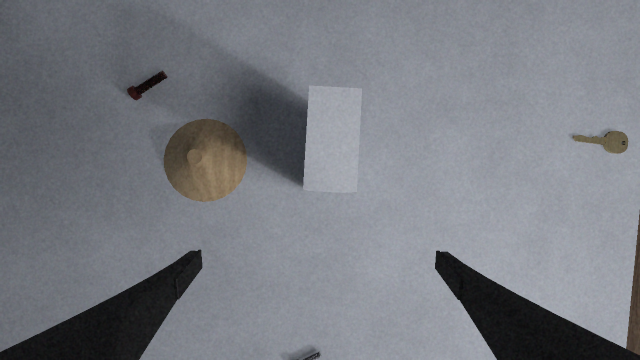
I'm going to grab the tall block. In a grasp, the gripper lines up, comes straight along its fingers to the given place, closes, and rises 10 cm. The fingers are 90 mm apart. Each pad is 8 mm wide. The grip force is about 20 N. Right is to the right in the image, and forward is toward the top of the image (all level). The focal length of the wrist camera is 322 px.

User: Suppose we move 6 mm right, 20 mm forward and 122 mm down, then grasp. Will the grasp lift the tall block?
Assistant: No.

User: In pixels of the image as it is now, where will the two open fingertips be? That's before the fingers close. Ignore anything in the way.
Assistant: (267, 201) and (385, 201)
